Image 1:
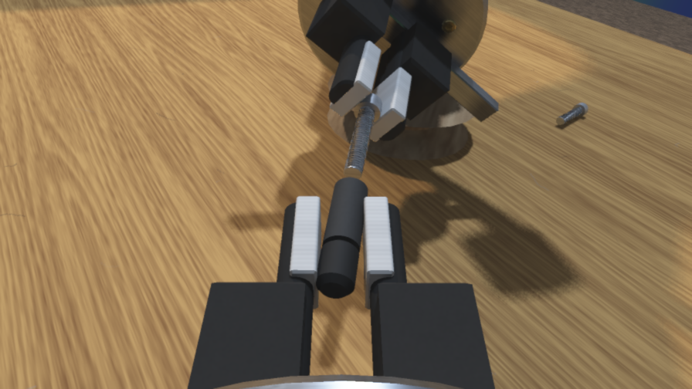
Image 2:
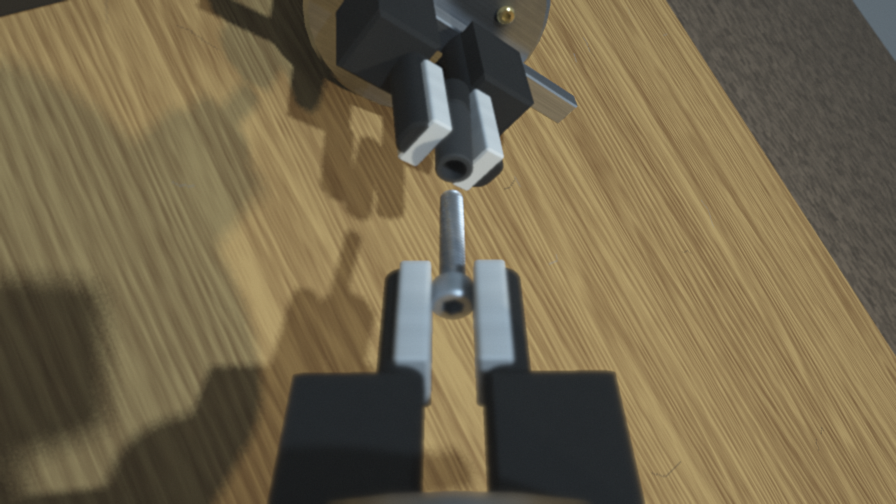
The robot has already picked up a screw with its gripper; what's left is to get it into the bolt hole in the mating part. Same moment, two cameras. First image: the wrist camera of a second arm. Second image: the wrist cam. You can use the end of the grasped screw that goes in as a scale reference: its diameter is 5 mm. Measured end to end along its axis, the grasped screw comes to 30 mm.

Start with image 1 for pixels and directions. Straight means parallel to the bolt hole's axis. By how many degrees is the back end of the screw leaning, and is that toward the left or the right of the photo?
2°, toward the right.
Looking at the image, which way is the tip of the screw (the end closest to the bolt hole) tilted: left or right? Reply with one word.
left
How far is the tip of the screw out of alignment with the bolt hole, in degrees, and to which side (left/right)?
2 degrees, left
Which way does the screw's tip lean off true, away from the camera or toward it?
Away
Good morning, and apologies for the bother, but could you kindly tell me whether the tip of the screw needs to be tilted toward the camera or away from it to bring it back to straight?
Toward
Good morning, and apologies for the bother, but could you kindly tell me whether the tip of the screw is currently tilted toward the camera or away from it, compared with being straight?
Away
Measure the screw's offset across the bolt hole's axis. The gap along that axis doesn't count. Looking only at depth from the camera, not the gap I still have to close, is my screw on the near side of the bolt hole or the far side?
It's on the far side.
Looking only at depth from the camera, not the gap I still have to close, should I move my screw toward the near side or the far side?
Toward the near side.
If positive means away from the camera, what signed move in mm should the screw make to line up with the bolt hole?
-2 mm
